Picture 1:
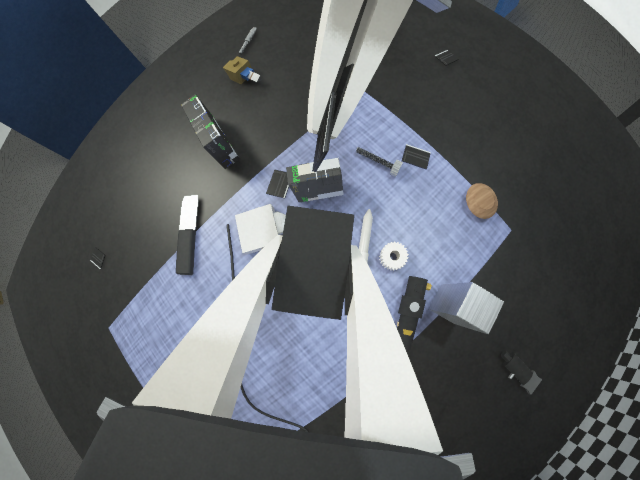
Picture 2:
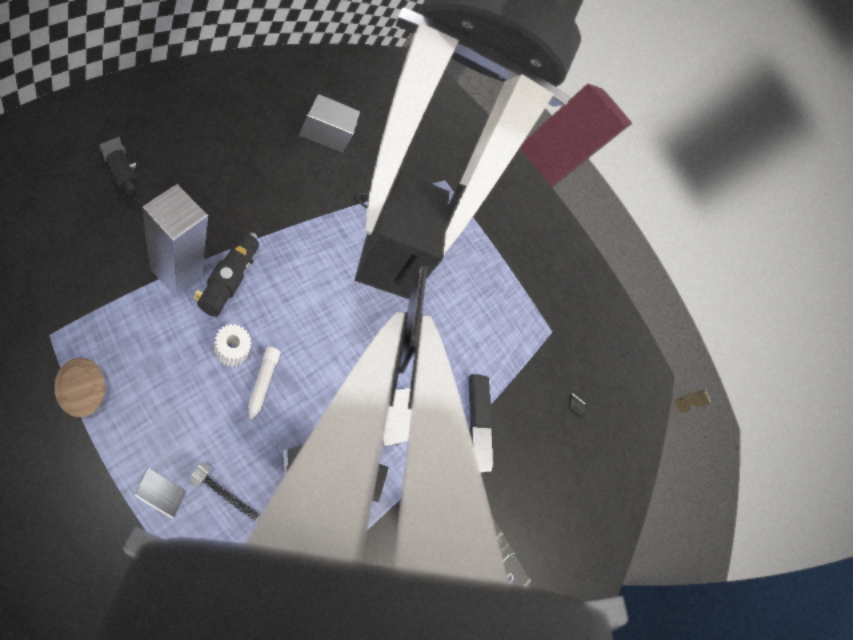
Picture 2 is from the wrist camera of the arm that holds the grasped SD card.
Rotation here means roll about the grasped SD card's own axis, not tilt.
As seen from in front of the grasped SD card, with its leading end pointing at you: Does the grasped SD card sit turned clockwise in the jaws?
no
